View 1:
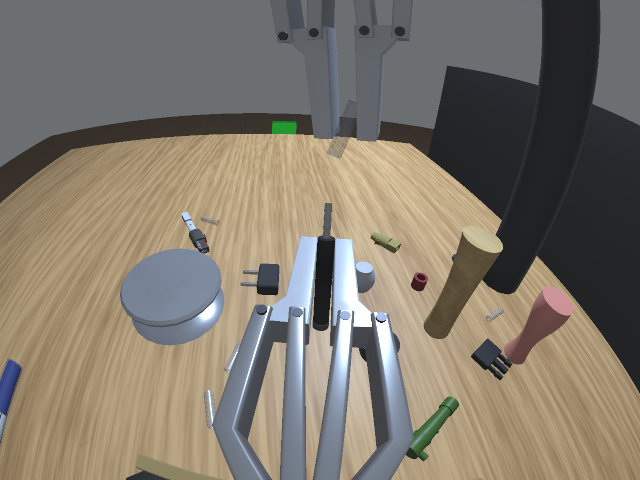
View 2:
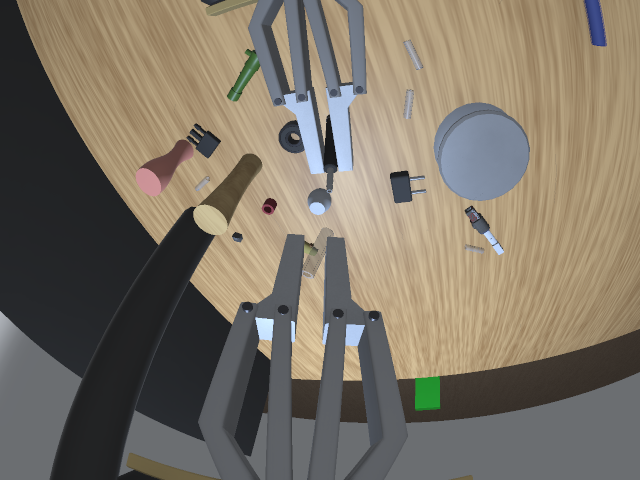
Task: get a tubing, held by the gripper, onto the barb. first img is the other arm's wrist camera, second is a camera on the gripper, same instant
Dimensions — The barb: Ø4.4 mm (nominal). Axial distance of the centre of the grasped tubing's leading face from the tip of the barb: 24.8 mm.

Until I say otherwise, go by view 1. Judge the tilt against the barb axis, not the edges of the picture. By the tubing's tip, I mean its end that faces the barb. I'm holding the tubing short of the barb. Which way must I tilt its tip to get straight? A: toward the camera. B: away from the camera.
A

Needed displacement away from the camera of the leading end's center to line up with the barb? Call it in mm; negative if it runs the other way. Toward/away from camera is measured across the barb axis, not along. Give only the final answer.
-7

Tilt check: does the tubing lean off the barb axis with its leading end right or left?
Left

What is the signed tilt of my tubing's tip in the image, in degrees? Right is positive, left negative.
-18°
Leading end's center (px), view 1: (333, 155)
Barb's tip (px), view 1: (328, 203)
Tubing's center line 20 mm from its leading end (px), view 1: (348, 121)
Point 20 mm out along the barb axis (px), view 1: (330, 164)
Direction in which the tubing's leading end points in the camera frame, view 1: [-0.36, 0.84, 0.40]
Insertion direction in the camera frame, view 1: [-0.06, 0.96, 0.28]
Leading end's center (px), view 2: (327, 231)
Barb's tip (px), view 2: (329, 191)
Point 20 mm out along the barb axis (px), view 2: (328, 218)
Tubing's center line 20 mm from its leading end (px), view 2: (314, 259)
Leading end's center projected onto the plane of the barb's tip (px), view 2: (329, 198)
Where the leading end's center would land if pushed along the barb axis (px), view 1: (330, 201)

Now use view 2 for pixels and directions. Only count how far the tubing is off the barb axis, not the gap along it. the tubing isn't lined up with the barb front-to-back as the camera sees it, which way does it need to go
forward, toward the camera

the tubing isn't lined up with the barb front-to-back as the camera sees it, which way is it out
back, away from the camera
